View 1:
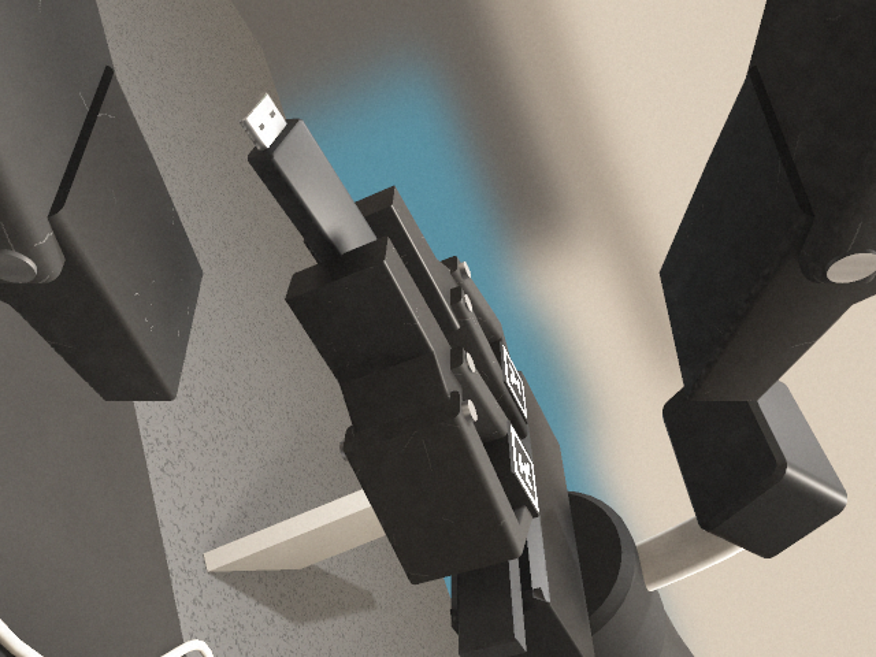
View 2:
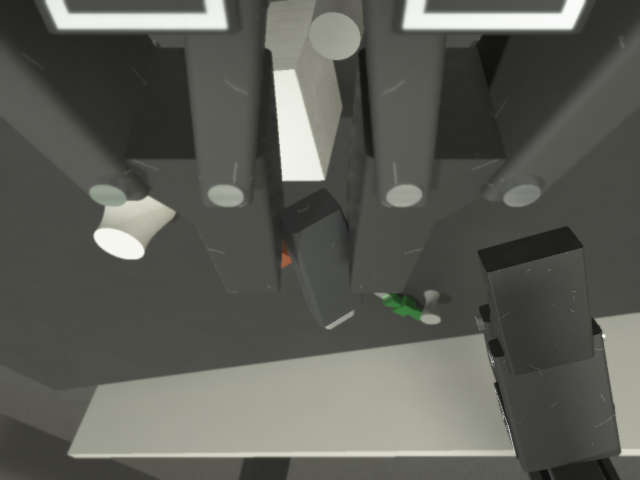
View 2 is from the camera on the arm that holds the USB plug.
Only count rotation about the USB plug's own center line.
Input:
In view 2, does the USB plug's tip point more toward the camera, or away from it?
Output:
Away
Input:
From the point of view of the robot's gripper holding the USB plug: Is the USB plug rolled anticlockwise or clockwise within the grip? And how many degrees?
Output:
Anticlockwise, 30°
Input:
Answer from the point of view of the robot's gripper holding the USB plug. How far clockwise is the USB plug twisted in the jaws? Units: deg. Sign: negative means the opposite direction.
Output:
-30
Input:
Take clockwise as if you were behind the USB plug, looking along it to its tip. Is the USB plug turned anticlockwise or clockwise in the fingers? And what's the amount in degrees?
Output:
Anticlockwise, 30°
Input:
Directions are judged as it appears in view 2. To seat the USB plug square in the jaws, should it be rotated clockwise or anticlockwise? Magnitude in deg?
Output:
Clockwise, 30°
